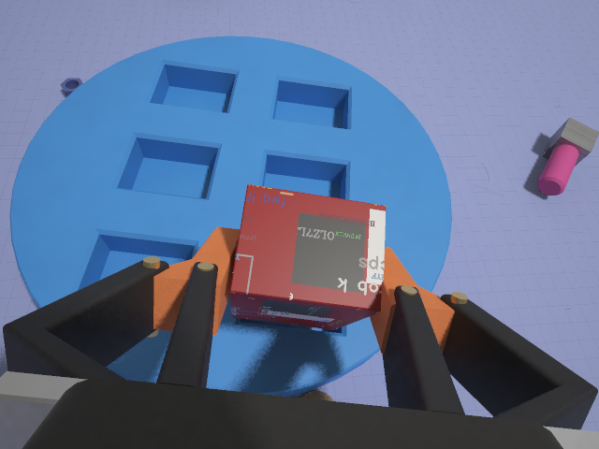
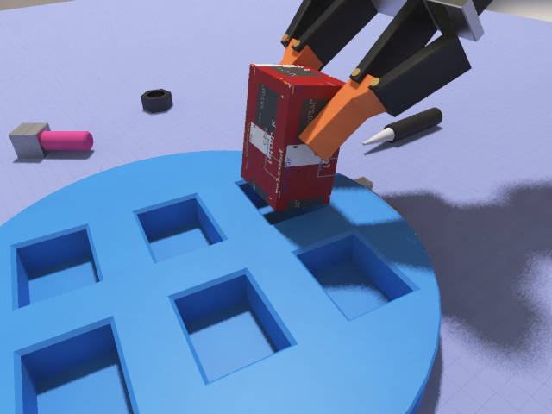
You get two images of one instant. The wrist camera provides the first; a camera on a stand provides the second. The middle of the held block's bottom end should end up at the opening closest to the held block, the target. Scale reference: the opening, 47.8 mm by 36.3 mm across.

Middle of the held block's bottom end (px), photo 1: (288, 285)
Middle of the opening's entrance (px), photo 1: (294, 289)
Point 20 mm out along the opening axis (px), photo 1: (299, 273)
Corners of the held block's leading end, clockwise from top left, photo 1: (244, 243), (339, 256), (333, 330), (232, 317)
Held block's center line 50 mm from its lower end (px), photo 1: (304, 259)
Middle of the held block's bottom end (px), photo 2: (283, 189)
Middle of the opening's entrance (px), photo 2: (280, 193)
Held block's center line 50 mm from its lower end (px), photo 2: (294, 108)
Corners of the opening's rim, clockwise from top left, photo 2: (237, 182), (287, 168), (326, 204), (271, 222)
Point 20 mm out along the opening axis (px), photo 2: (279, 165)
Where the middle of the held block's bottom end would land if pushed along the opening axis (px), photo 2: (283, 196)
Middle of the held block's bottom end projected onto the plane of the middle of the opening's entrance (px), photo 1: (287, 289)
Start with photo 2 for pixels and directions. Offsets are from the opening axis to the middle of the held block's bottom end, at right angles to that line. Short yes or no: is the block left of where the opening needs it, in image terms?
No
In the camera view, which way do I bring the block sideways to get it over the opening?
To the left
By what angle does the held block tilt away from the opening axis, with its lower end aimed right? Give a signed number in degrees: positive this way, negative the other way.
-8
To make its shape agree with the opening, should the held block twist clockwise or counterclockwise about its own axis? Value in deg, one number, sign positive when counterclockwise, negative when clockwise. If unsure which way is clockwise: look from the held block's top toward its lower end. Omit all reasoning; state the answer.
0
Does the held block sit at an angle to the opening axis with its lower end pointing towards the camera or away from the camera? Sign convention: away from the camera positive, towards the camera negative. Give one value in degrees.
-8
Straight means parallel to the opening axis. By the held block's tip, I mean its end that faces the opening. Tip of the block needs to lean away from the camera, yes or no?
Yes
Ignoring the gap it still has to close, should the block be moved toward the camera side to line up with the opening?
No
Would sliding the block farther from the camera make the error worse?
No
